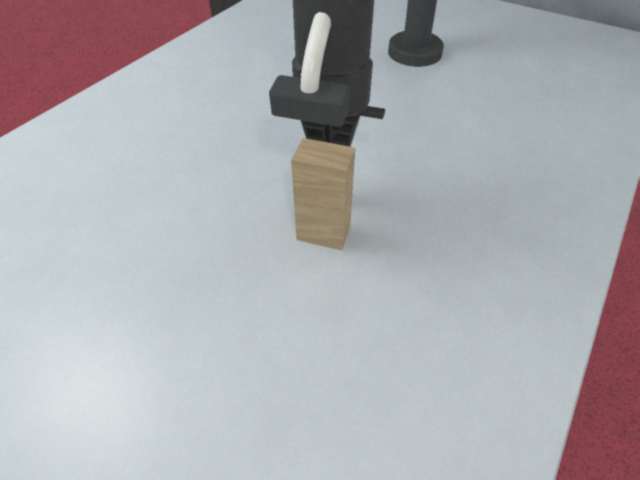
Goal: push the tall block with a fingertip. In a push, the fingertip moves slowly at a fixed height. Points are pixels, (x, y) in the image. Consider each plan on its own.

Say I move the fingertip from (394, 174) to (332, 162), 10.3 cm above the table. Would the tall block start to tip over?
Yes.

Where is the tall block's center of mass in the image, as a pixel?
(323, 197)

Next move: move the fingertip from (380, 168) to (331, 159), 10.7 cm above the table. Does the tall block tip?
Yes.
